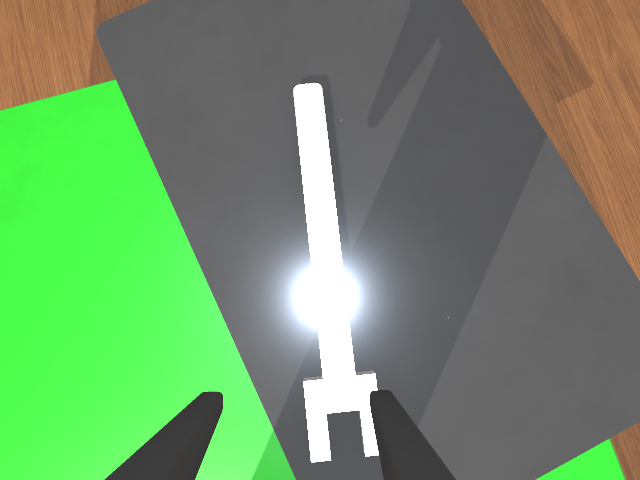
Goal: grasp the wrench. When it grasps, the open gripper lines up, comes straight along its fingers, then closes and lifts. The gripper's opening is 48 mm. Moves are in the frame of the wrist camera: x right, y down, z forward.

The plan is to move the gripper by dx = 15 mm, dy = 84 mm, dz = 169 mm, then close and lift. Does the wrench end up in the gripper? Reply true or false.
false

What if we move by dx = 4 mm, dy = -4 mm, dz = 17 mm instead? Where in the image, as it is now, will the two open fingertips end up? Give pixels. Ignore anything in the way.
[244, 373] and [375, 372]

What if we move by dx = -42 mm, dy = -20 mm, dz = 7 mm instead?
[104, 336] and [244, 334]

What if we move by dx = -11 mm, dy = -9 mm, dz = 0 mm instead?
[188, 372] and [335, 370]
